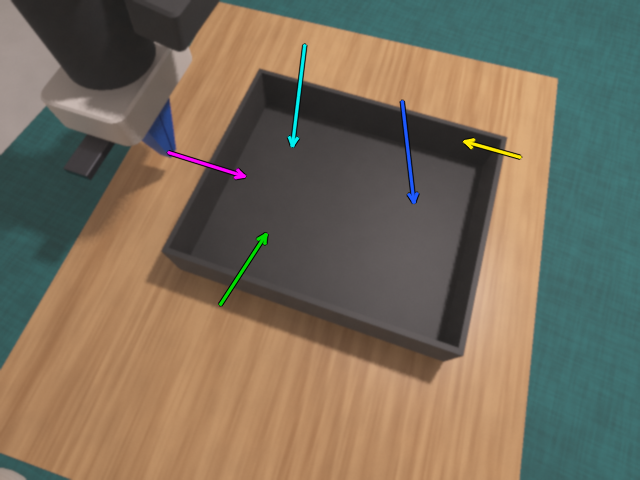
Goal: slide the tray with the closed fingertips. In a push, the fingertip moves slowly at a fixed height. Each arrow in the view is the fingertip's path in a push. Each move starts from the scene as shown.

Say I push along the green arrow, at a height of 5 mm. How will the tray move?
It slides, and turns clockwise by about 10° (seen from above).

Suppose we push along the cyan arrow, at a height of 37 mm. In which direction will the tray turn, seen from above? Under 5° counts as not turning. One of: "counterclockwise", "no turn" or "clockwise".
counterclockwise

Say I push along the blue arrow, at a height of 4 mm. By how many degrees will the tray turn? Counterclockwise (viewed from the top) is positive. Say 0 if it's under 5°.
-21
